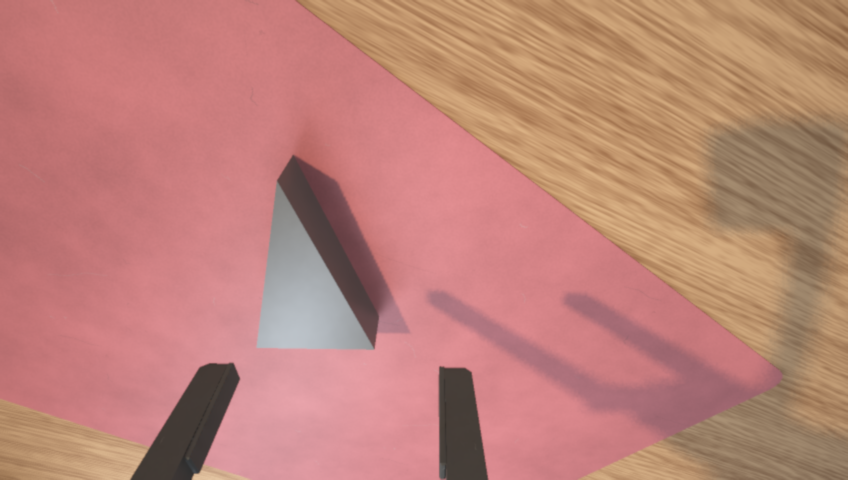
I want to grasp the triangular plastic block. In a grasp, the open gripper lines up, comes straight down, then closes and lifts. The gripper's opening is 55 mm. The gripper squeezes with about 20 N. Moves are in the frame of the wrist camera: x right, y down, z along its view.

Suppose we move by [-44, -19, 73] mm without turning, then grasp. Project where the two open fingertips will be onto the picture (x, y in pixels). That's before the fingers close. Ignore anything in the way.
[211, 278] and [334, 279]

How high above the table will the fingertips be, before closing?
8 mm

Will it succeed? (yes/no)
no
